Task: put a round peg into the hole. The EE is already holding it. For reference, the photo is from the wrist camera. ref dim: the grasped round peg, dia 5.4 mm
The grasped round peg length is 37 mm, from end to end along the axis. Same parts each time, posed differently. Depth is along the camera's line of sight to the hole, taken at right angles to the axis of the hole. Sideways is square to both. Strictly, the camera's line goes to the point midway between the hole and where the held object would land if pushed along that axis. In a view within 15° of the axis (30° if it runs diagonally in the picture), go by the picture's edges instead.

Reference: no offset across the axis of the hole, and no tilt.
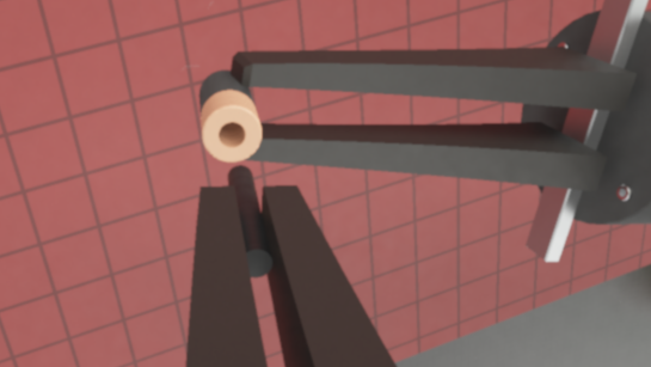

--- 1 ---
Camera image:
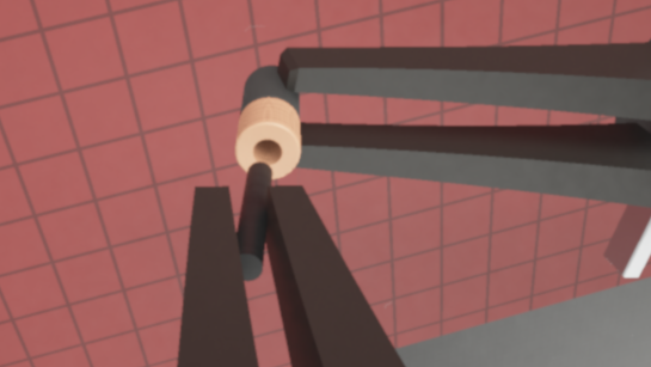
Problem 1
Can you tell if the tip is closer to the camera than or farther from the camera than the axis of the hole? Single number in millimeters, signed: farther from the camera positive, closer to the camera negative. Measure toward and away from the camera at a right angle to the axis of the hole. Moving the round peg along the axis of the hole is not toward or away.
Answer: -0.7

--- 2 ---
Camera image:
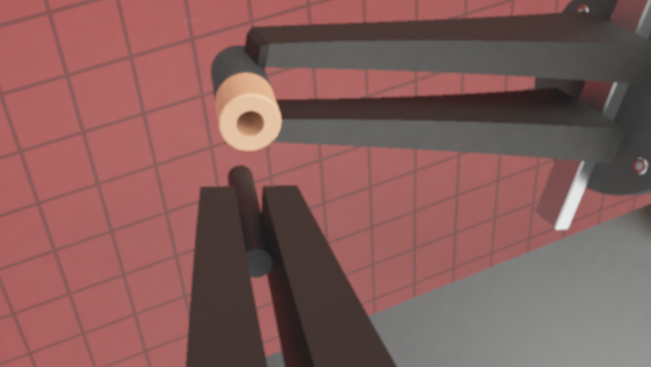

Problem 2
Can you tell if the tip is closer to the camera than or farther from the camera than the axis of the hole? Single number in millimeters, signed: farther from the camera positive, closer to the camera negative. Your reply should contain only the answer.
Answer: +2.1

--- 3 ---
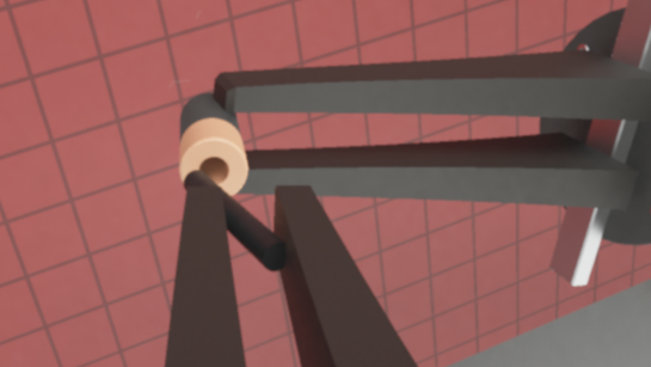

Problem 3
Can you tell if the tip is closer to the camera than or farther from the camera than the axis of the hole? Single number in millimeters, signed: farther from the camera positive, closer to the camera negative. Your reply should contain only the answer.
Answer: +0.6

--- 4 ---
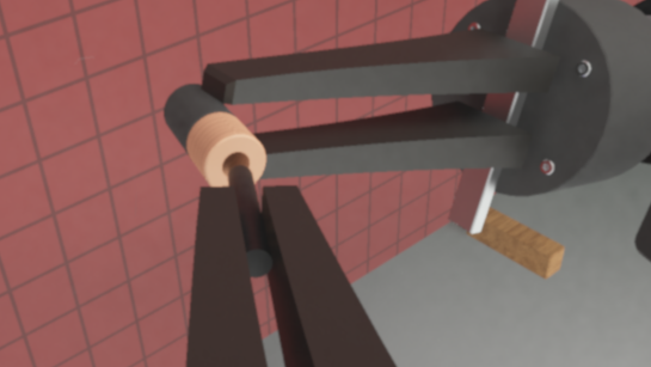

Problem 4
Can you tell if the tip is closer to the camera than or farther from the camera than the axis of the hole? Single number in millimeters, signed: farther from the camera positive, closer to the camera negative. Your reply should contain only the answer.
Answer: -2.2

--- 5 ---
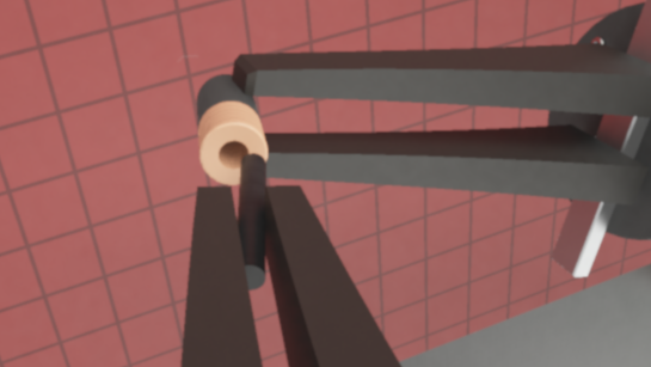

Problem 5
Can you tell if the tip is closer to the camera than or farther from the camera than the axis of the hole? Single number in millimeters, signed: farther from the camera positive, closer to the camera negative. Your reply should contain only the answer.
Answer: +1.3
